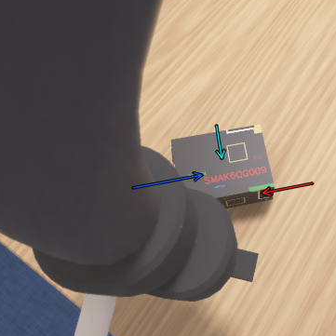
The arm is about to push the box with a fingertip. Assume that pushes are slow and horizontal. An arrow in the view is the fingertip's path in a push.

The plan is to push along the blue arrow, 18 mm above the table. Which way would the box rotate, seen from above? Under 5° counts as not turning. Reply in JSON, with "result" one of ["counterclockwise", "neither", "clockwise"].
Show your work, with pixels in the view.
The push goes from [133, 187] to [201, 175].
In the view, it goes mostly right.
The center of mass is at [222, 170].
The push's line passes through the center of mass.
Pushing right, through the center of mass, slides it with almost no turn.
Answer: {"result": "neither"}
